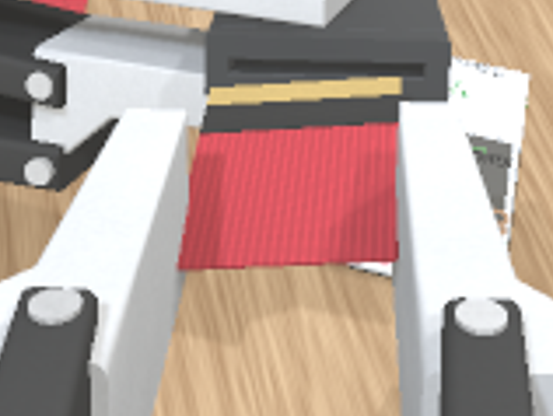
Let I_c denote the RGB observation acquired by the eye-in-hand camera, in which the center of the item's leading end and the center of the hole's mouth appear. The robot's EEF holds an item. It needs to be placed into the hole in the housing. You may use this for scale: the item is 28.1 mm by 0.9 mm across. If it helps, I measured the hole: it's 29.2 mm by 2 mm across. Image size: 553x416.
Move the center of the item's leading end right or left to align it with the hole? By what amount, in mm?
right, 3.1 mm
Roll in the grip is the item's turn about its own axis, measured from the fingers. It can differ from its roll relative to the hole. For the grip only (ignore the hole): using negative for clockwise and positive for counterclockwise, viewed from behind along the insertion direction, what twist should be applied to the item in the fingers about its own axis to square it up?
-8°
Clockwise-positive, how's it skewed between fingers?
-8°
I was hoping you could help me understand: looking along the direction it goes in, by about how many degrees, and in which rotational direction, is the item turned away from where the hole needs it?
8° counterclockwise
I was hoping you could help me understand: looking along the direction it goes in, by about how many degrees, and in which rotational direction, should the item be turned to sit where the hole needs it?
8° clockwise
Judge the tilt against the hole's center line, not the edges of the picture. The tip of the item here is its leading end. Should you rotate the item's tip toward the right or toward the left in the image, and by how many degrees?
Toward the left, 2°
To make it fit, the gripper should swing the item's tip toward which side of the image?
Left
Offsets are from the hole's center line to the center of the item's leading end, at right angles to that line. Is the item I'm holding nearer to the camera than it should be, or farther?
It's farther than it should be.
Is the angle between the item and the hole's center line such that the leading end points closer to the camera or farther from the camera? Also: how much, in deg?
closer, 19 degrees
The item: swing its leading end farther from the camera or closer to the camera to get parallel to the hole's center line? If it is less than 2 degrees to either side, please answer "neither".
farther
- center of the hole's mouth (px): (327,69)
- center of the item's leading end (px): (305,84)
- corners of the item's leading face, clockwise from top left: (212,87), (398,76), (398,81), (214,92)
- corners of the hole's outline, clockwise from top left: (229,60), (425,65), (424,78), (229,72)
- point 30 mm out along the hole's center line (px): (323,148)
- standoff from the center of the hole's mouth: 3.7 mm
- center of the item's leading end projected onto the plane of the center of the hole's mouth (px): (306,76)
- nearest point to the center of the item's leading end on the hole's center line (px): (326,77)
